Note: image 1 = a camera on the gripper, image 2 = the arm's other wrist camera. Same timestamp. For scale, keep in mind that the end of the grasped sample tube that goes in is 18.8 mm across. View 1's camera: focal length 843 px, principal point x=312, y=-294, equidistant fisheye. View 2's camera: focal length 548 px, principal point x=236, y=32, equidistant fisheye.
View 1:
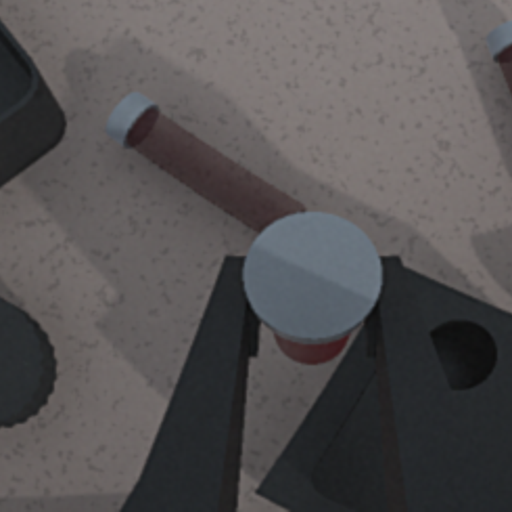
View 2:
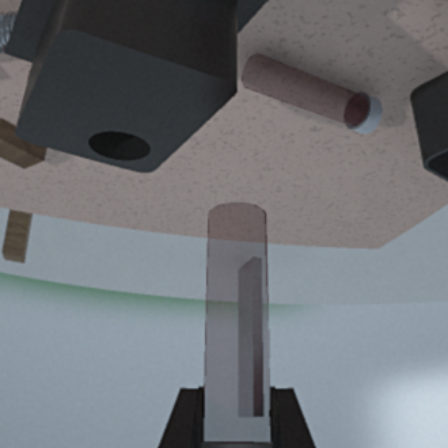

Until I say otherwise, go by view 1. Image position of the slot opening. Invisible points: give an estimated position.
x=459, y=354
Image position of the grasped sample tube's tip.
x=311, y=330
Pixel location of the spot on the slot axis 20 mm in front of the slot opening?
x=471, y=346
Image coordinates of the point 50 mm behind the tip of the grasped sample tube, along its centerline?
x=312, y=303
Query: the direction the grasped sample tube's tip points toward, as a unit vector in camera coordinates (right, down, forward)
[0.00, 0.76, 0.65]
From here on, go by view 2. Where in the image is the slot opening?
x=119, y=146
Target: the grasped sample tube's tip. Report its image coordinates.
x=237, y=212
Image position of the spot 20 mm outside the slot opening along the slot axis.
x=112, y=201
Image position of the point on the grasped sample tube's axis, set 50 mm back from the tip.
x=237, y=365
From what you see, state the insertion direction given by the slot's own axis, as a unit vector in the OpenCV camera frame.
[0.00, -0.77, 0.64]
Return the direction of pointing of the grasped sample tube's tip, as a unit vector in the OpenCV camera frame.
[0.00, -0.76, 0.65]
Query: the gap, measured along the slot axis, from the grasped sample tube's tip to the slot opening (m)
0.0205 m
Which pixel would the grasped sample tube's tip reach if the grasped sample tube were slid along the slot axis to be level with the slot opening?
x=237, y=156
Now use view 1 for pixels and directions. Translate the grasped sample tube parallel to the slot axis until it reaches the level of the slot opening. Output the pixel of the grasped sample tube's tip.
x=311, y=340
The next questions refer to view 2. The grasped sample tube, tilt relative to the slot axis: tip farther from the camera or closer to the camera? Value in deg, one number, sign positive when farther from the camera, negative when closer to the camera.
1
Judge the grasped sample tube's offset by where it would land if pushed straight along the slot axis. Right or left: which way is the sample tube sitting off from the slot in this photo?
right
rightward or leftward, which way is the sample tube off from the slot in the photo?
rightward
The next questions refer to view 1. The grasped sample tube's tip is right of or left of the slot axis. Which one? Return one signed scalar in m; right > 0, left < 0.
-0.0398
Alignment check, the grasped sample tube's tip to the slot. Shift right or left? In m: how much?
Right, 0.0398 m
